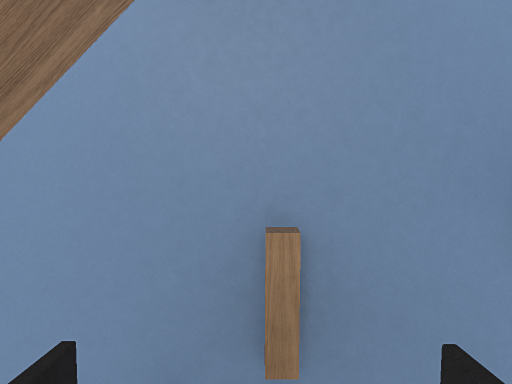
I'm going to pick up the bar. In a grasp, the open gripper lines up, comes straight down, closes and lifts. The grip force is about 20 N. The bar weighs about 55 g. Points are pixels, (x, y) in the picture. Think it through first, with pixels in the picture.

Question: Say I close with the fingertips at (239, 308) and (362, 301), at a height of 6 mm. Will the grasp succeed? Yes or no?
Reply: Way in: clear.
The fingers overlap it by 21 mm from their tips.
Width at the pads: 27 mm
Once gripped, the pads press on it head-on.
Weight: about 55 g
Center of mass: (281, 300), 7 mm horizontally from the middle of where it's gripped
The pads can hold that.
Answer: Yes
